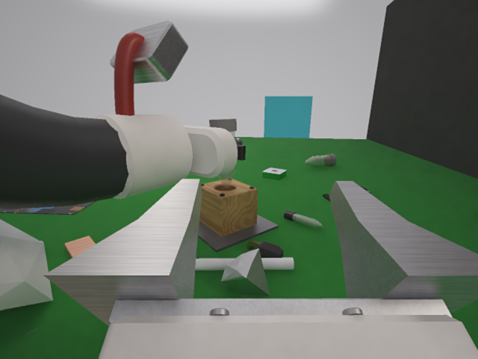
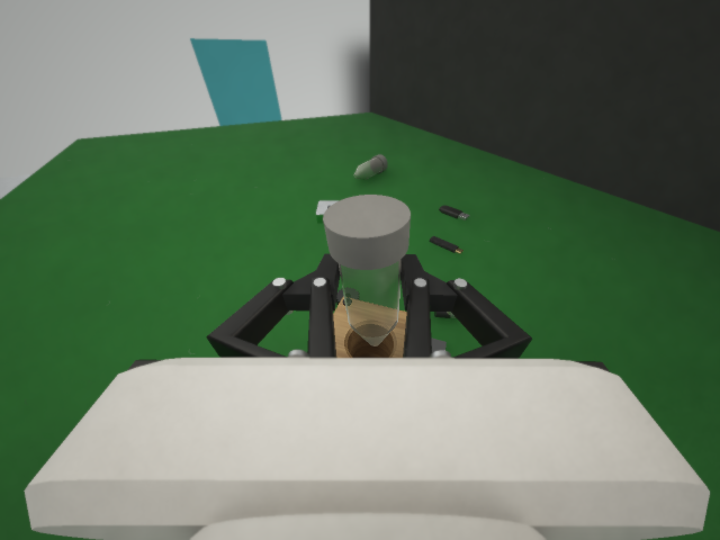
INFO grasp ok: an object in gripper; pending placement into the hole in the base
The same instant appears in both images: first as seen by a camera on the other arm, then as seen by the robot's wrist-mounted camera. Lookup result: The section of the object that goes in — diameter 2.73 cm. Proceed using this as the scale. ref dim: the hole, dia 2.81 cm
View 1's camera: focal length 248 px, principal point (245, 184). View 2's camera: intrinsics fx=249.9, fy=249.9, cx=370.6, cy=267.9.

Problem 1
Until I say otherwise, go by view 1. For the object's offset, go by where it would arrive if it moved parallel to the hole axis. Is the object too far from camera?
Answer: No
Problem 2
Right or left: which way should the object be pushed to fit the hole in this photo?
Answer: It should be pushed to the left.
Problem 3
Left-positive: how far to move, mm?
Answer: 1.8 mm
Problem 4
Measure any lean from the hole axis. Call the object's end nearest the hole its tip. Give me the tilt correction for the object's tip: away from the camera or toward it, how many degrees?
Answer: Away from the camera, 2°
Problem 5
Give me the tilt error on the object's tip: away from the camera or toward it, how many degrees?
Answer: Toward the camera, 2°
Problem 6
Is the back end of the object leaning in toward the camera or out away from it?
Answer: away
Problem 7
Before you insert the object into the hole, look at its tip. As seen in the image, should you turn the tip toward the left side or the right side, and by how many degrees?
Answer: The left side, 2 degrees
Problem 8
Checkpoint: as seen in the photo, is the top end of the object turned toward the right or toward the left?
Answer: left
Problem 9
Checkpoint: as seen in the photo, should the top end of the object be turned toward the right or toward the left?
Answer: right
